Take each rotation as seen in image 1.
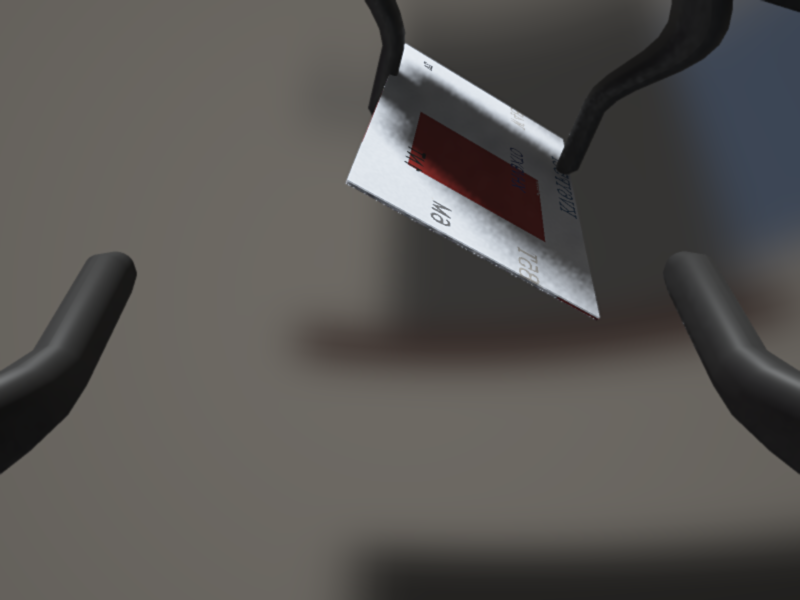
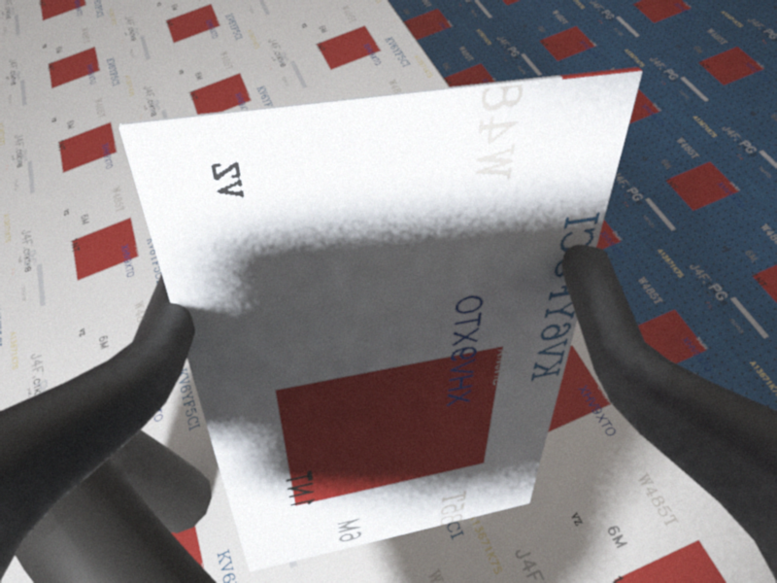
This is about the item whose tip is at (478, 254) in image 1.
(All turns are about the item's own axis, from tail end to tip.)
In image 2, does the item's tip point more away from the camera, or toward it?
Away

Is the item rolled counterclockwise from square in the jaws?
No
